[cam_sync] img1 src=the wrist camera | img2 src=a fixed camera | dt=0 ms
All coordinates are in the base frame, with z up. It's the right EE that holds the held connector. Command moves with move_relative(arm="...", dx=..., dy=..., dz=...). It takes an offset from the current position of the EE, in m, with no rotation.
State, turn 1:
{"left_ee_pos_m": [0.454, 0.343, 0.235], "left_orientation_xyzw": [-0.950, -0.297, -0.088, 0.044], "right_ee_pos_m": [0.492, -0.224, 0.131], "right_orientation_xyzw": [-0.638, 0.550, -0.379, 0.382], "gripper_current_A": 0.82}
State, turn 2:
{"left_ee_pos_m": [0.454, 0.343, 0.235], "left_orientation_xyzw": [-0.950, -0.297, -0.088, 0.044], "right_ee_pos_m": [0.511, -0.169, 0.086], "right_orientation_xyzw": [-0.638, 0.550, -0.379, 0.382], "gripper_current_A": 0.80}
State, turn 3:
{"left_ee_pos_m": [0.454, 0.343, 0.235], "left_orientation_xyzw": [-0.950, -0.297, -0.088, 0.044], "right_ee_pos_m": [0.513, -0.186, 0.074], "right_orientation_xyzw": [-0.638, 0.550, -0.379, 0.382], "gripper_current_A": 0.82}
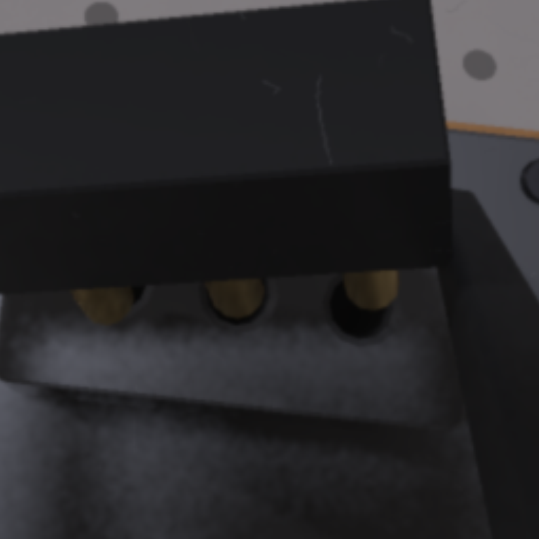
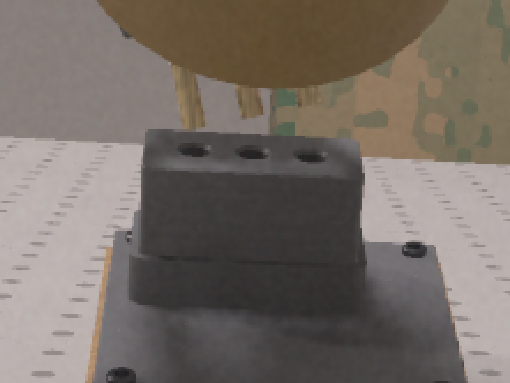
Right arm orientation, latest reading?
[-0.638, 0.550, -0.379, 0.382]

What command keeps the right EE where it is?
move_relative(arm="right", dx=0.000, dy=0.000, dz=0.000)
